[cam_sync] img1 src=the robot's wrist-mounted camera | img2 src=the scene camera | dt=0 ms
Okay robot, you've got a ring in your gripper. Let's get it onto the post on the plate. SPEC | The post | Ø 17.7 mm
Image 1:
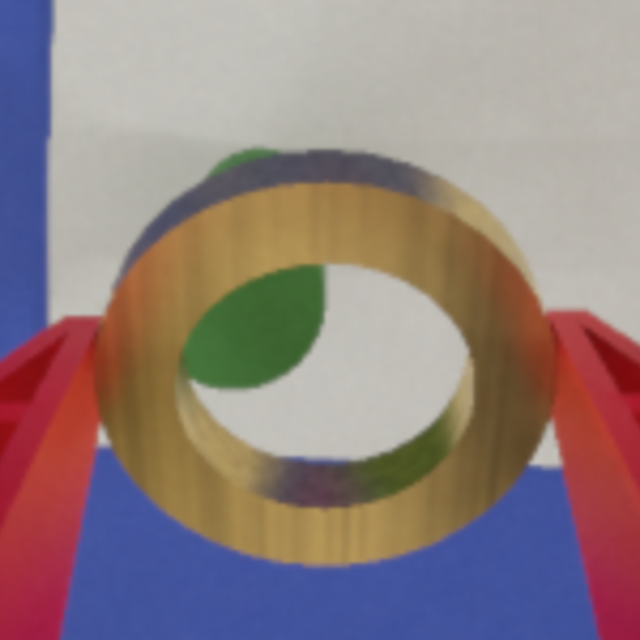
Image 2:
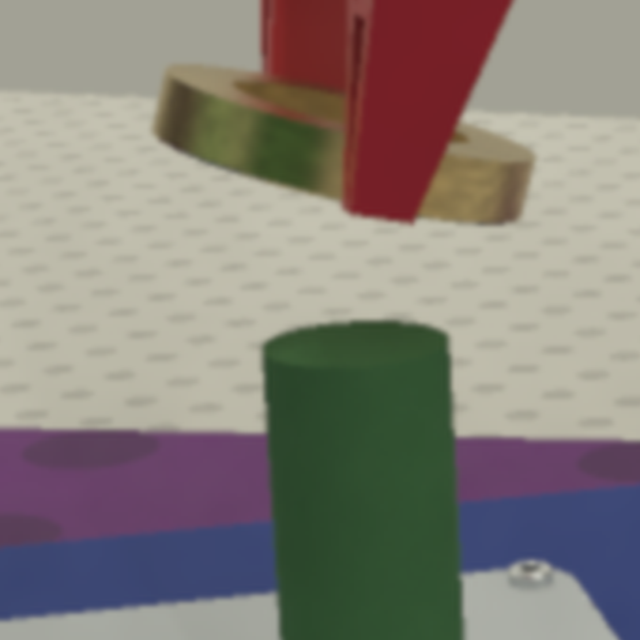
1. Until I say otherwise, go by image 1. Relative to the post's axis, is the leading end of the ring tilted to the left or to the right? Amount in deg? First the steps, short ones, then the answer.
Leading end at [325, 351]
10 mm back along its center line: [324, 424]
If it were straight, that would be at [324, 389]
The difference has a component of 0.3 px to the right
At about 13.48 px/mm, that's 0.3 / 13.48 = 0.0 mm
Its back end leans asin(0.0 / 10) = 0° that way
Answer: 0°

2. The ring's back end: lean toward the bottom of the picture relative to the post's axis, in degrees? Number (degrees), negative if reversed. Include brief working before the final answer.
Leading end at [325, 351]
10 mm back along its center line: [324, 424]
If it were straight, that would be at [324, 389]
The difference has a component of 36.9 px toward the bottom of the picture
At about 12.72 px/mm, that's 36.9 / 12.72 = 2.9 mm
Its back end leans asin(2.9 / 10) = 17° that way, so its leading end points toward the top of the picture
Answer: 17
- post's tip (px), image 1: [231, 301]
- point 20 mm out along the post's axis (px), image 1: [210, 362]
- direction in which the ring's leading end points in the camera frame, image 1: [0.01, -0.45, 0.89]
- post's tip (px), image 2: [355, 343]
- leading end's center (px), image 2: [336, 174]
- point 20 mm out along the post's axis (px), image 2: [343, 132]
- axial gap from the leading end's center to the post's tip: 14.4 mm
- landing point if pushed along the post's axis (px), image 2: [344, 321]
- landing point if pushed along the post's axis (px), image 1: [325, 308]
